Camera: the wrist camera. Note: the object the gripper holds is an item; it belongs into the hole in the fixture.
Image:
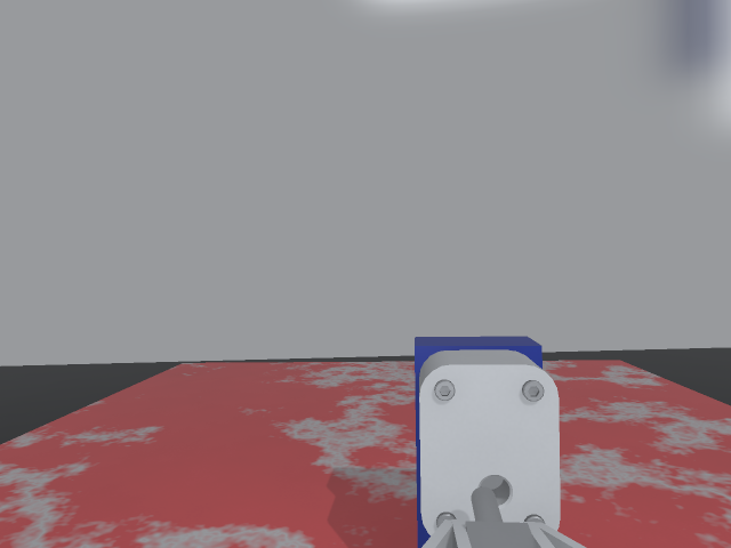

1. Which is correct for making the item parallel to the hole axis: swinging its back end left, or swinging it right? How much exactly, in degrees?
Right, 0.9 degrees
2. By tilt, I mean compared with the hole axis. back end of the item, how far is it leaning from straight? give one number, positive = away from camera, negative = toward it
+2.4°
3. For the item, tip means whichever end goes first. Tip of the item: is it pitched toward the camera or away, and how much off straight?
Toward, 2.4°
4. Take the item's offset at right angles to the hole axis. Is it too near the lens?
Yes
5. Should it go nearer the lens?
No
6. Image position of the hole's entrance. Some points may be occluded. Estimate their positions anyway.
(495, 492)
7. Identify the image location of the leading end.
(483, 498)
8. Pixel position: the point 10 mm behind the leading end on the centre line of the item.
(489, 524)
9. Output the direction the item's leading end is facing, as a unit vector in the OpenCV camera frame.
[0.10, -0.06, 0.99]
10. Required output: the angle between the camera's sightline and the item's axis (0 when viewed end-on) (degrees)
26.1 degrees
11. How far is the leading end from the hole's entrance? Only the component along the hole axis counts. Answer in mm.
8.0 mm
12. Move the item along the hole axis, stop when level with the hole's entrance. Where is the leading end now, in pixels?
(478, 482)
